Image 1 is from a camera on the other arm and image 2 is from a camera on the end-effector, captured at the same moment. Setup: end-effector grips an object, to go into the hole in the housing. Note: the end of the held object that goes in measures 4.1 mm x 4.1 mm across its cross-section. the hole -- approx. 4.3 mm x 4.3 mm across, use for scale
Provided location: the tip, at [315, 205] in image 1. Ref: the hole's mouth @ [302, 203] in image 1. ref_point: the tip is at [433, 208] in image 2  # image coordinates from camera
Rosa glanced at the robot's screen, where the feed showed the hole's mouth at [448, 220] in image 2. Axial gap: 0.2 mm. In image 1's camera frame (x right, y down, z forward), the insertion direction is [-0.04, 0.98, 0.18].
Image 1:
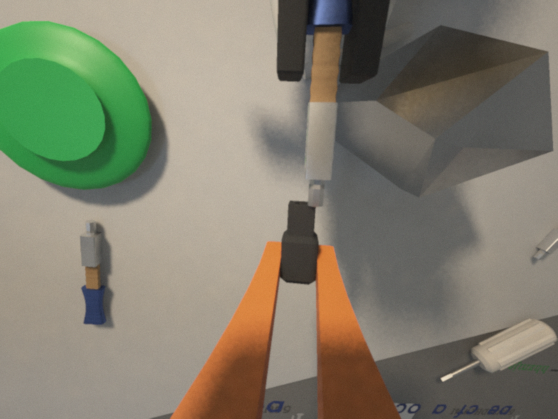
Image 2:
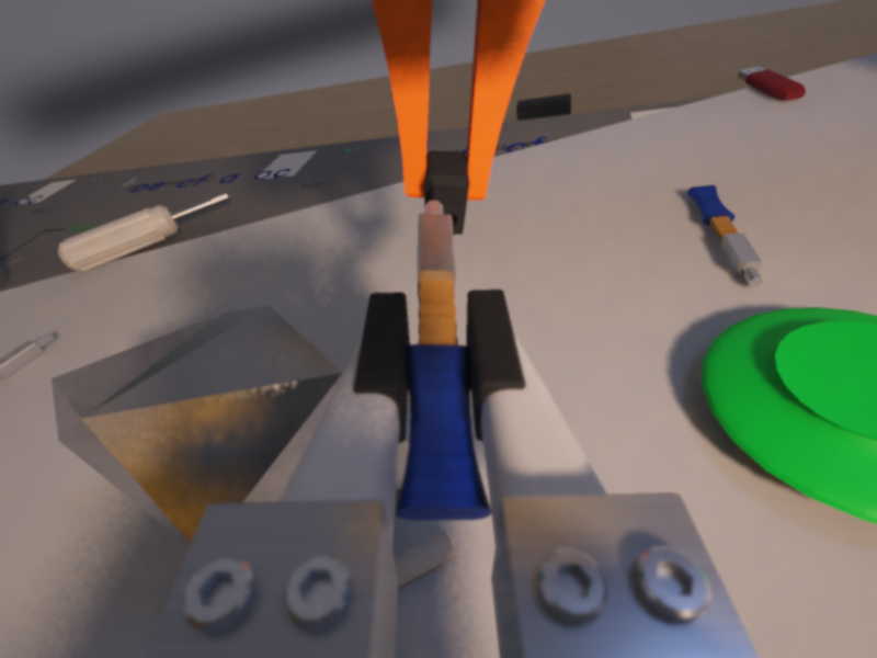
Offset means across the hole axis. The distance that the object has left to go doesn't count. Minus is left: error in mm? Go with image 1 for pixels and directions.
3.8 mm

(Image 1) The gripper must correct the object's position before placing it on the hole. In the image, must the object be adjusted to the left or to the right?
To the left

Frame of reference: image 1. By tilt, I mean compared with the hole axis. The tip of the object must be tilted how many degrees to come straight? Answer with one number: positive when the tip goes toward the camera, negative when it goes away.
+2°

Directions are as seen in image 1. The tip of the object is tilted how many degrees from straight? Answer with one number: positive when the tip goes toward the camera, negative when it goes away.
-2°

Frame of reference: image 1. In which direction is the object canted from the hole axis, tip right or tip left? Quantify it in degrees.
0°

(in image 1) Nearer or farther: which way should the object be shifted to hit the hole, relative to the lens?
Farther

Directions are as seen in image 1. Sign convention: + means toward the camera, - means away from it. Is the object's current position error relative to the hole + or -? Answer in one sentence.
The error is +.
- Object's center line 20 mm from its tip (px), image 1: [320, 130]
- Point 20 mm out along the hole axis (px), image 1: [306, 133]
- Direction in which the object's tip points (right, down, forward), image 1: [-0.03, 0.98, 0.22]
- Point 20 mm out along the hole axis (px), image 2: [451, 280]
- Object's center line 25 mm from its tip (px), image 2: [436, 281]
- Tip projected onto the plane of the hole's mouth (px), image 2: [433, 207]
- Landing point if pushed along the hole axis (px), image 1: [315, 206]

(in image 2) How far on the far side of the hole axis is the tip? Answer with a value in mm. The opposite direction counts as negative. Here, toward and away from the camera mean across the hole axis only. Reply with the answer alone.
-3.9
